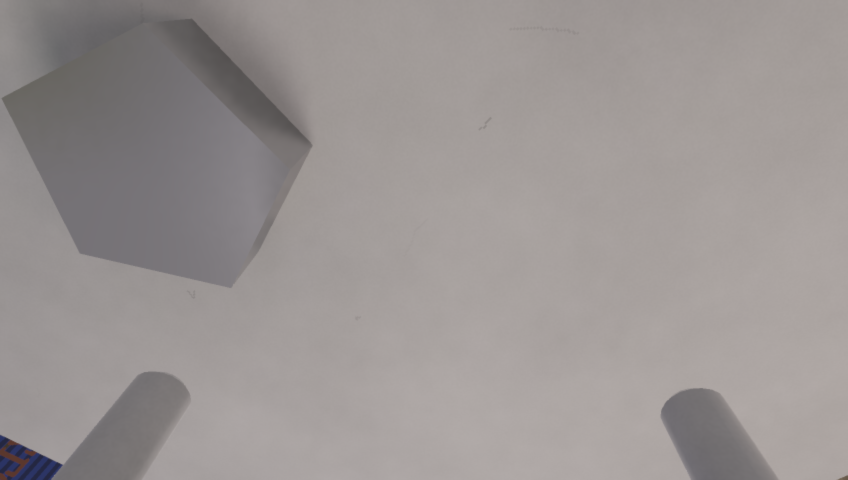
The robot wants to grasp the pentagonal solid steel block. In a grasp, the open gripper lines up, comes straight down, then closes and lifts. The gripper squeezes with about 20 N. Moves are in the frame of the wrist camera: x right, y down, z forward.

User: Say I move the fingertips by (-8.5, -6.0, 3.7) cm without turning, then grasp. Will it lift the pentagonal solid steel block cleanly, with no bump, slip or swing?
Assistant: Yes.

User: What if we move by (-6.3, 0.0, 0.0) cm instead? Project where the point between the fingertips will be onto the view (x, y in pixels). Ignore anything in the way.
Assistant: (138, 396)

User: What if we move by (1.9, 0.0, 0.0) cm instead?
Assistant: (502, 396)

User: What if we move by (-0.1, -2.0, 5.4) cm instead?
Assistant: (416, 283)

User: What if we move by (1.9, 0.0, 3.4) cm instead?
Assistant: (483, 357)

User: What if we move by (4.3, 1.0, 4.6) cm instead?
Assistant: (552, 378)

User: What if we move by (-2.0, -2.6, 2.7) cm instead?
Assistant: (349, 269)

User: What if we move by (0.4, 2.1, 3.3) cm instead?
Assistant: (433, 427)
